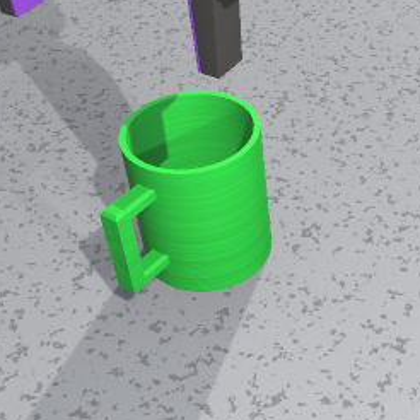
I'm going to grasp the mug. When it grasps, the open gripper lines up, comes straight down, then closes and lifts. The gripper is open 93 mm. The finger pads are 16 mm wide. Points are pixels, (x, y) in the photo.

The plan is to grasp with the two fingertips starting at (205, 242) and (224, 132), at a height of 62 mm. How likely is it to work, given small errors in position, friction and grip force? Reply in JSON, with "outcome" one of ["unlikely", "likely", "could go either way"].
{"outcome": "unlikely"}
